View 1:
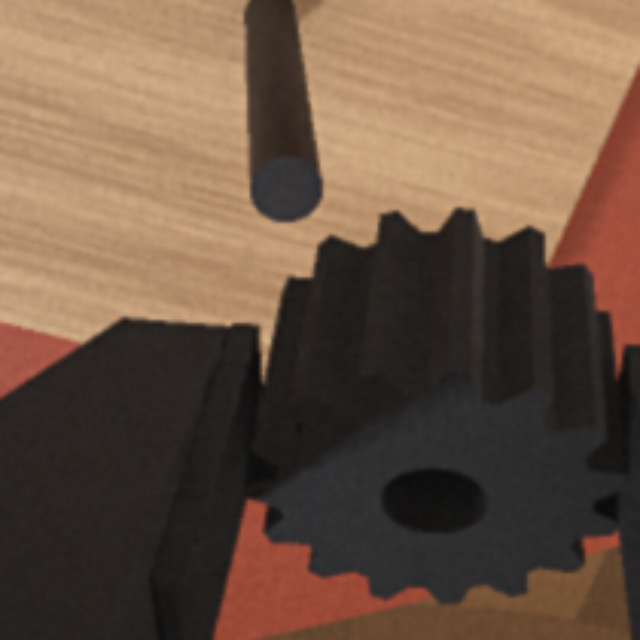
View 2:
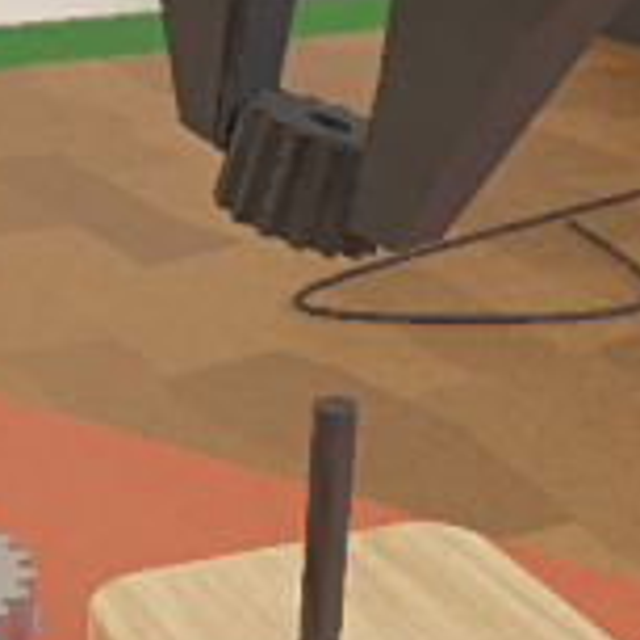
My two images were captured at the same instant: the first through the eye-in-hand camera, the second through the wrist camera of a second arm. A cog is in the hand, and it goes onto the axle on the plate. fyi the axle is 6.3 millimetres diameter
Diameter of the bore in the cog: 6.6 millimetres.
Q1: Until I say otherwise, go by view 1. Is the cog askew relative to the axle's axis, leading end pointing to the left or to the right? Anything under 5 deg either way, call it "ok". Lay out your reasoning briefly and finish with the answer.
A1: Leading end at x=443, y=339
10 mm back along its center line: x=437, y=449
If it were straight, that would be at x=468, y=427
The difference has a component of 34.6 px to the left
At about 16.0 px/mm, that's 34.6 / 16.0 = 2.2 mm
Its rear end leans asin(2.2 / 10) = 13° that way, so its leading end points to the right
Answer: Right
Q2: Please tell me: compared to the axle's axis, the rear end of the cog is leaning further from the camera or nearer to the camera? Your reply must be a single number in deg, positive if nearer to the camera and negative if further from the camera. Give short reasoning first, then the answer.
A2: If it were straight, the cog would be seen about 35° from end-on
It's seen about 44° from end-on
Its rear end leans 44 - 35 = 9° further from the camera, so its leading end points nearer to the camera
Answer: -9
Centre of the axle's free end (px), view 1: x=286, y=190
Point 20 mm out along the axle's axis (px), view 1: x=299, y=318
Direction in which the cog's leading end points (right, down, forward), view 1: [0.05, -0.56, 0.83]
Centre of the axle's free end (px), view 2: x=335, y=404
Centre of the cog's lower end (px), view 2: x=295, y=222
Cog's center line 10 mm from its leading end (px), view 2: x=319, y=152
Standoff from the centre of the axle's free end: 23.1 mm
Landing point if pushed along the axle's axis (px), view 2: x=286, y=382
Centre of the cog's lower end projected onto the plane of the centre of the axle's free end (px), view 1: x=399, y=189
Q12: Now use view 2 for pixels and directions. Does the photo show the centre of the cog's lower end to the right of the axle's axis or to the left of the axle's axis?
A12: Left
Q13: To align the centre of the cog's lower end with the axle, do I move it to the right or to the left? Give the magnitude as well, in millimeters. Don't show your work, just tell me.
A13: Right, 7.0 mm
